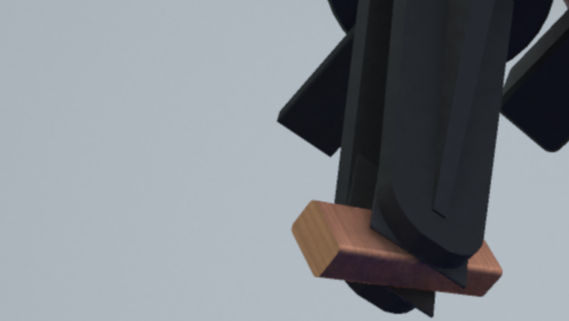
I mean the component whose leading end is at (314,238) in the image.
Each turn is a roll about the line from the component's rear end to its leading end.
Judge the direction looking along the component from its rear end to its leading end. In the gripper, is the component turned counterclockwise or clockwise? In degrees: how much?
clockwise, 7 degrees
